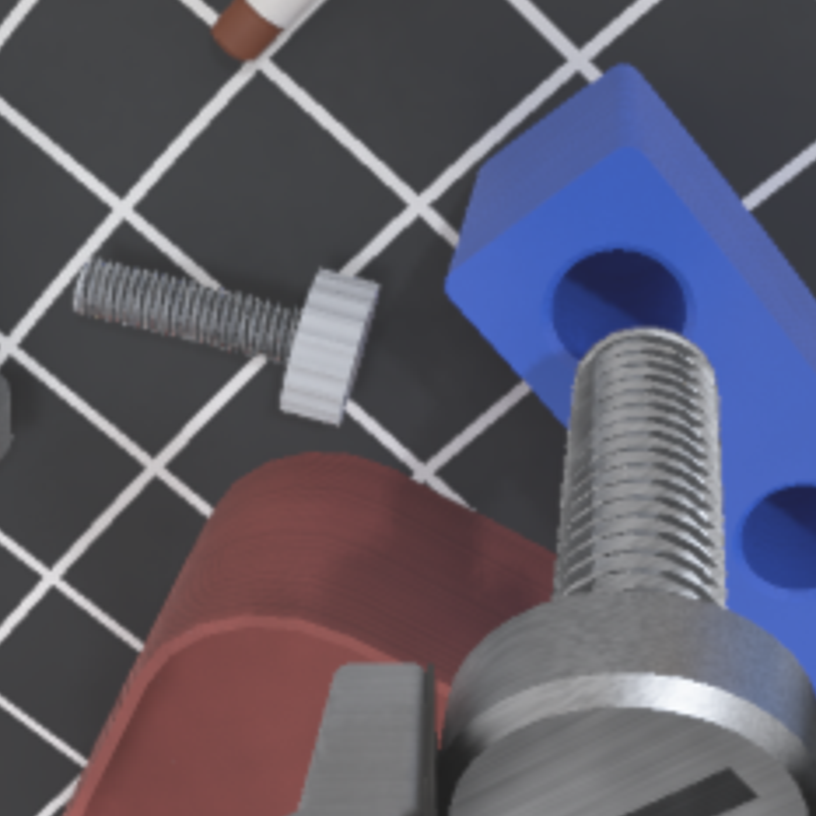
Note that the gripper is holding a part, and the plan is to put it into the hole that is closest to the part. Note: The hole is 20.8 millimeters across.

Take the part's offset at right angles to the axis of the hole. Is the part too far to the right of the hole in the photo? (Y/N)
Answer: Y
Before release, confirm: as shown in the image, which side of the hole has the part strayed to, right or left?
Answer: Right
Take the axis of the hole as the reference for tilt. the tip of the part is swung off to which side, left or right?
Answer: right
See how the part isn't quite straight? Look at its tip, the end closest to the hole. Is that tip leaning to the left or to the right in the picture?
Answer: Right
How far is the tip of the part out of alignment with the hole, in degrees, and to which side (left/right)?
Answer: 2.2 degrees, right
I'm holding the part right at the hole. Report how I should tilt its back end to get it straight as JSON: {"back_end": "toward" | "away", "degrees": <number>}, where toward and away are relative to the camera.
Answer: {"back_end": "toward", "degrees": 6.8}
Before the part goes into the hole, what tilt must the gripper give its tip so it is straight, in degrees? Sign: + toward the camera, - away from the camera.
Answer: -6.8°
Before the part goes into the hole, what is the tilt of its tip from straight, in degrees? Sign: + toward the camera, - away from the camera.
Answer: +6.8°
